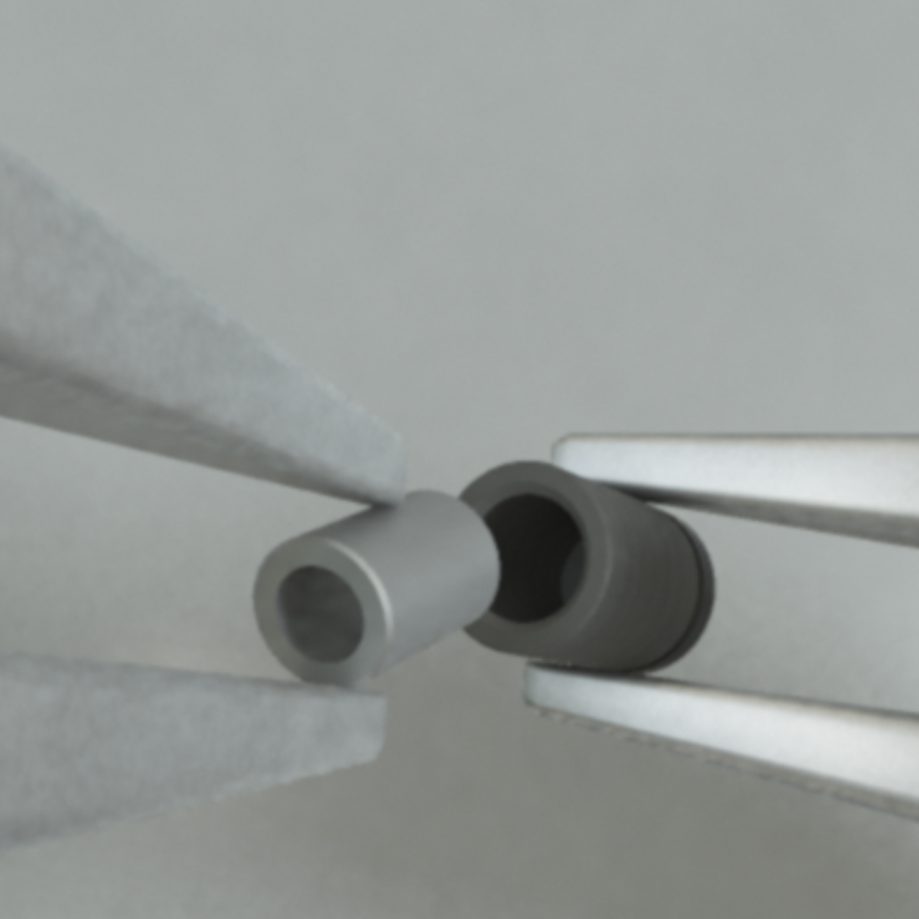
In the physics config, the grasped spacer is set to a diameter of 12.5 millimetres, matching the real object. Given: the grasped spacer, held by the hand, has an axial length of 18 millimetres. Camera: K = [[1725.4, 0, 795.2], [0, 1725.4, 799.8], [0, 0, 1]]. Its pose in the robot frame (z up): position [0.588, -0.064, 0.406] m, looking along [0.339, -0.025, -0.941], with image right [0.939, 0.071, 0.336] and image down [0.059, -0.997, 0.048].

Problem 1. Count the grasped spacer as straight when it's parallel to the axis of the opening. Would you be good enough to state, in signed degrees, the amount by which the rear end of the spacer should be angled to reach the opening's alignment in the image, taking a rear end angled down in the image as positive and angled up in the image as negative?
-20°

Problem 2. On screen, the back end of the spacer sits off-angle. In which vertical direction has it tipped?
Down

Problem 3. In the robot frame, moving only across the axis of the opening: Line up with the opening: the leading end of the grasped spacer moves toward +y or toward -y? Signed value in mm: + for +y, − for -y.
3.1

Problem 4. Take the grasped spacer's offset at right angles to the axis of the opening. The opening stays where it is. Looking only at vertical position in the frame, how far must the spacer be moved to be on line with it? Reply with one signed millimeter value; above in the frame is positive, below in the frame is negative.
+2.4 mm

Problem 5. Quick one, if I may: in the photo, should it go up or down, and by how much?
Up, 2.4 mm

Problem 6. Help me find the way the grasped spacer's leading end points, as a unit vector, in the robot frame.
[0.56, 0.35, -0.75]

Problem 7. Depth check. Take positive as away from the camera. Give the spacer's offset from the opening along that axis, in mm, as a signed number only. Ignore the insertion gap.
-3.8

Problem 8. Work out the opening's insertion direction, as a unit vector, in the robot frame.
[0.61, 0.00, -0.79]
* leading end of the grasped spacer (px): (434, 560)
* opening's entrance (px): (520, 557)
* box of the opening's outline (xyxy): [462, 492, 580, 622]
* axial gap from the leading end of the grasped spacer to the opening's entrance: 22.4 mm
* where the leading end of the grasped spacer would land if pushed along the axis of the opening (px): (547, 589)
